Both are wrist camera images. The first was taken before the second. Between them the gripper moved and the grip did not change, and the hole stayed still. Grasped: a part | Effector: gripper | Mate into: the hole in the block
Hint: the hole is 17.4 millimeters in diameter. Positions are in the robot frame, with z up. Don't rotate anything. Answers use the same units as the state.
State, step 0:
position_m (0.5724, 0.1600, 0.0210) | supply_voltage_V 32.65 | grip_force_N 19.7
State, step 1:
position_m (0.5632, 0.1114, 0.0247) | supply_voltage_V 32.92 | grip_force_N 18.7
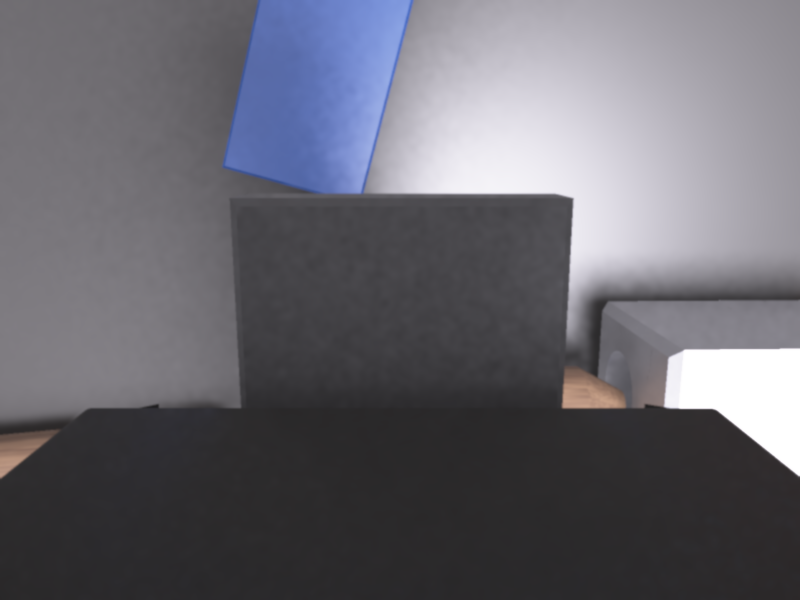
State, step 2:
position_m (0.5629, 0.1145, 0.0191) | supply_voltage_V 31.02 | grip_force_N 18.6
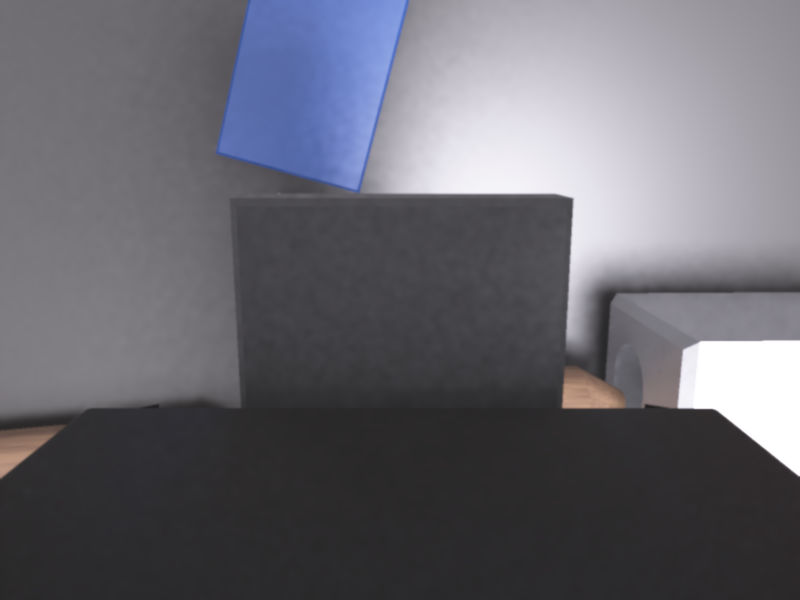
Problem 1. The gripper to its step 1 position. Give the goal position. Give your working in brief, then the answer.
Now at (0.5629, 0.1145, 0.0191)
Move by (0.0003, -0.0031, 0.0056)
x: 0.5629 + 0.0003 = 0.5632
y: 0.1145 - 0.0031 = 0.1114
z: 0.0191 + 0.0056 = 0.0247
=> (0.5632, 0.1114, 0.0247)
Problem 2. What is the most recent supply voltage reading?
31.02 V
